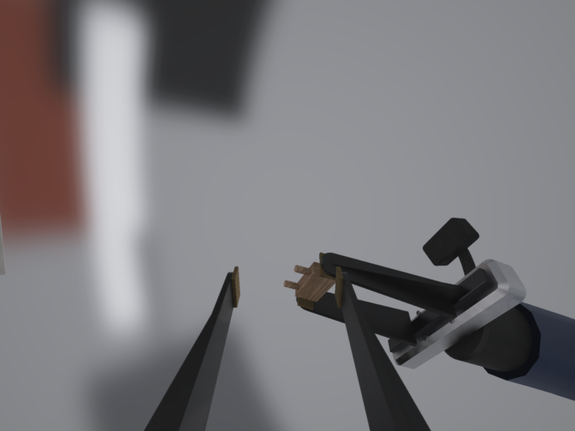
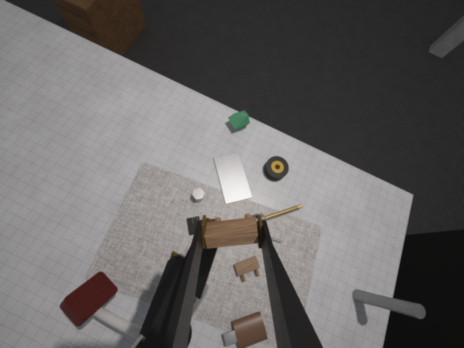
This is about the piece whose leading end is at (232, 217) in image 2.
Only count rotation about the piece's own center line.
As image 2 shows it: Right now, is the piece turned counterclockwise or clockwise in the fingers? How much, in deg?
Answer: counterclockwise, 8.8°

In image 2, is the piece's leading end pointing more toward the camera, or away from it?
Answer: away

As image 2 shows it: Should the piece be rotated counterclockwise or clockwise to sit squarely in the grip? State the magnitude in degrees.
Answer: clockwise, 8.8°
